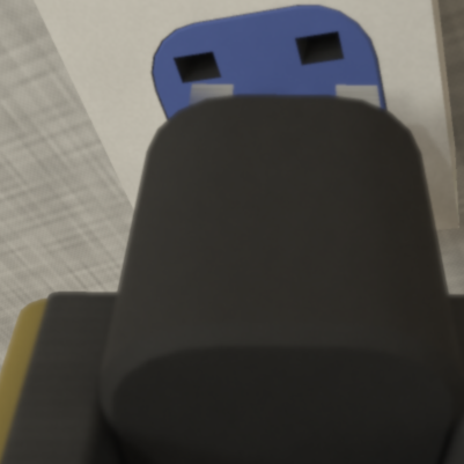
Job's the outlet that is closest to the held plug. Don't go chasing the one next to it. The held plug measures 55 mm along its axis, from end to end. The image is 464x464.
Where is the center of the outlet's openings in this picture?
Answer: (270, 105)
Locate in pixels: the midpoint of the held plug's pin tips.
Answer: (284, 141)
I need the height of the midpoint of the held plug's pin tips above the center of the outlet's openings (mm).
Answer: 13.1 mm
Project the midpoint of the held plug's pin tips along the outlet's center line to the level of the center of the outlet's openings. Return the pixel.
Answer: (294, 99)
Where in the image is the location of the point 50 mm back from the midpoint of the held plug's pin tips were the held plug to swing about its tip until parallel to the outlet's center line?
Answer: (223, 390)
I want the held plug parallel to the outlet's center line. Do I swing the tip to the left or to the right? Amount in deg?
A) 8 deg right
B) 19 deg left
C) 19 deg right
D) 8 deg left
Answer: A
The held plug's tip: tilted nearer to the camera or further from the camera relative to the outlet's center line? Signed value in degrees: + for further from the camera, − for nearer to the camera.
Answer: -2
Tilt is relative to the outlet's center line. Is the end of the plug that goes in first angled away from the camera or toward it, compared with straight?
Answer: toward
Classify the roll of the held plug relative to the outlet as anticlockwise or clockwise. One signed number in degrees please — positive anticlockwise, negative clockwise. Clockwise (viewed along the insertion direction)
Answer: -15
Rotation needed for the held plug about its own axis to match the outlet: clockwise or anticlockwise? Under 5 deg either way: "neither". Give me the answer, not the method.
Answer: Anticlockwise
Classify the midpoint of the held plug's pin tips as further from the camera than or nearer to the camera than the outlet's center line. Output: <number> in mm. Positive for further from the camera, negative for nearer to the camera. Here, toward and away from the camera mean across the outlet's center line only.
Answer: -2.5
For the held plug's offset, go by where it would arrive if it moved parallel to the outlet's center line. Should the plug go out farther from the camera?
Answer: Yes
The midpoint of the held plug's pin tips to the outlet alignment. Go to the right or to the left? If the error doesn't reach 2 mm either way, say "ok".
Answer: Left
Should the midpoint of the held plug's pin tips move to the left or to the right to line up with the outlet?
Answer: Left
